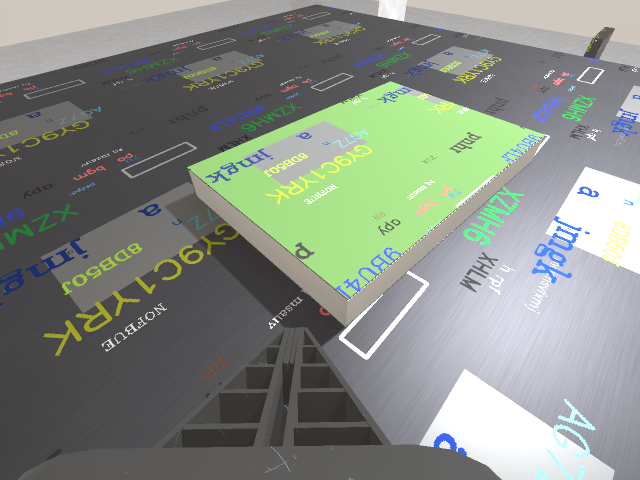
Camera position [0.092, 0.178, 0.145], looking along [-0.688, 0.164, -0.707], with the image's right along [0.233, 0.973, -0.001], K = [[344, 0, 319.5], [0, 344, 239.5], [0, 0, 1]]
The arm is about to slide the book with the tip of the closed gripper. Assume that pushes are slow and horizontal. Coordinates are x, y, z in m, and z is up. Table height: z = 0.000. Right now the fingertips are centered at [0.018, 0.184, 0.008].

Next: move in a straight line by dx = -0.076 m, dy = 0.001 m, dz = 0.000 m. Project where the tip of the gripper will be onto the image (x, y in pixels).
[273, 228]

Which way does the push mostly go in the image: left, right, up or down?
up

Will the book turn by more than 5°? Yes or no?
Yes
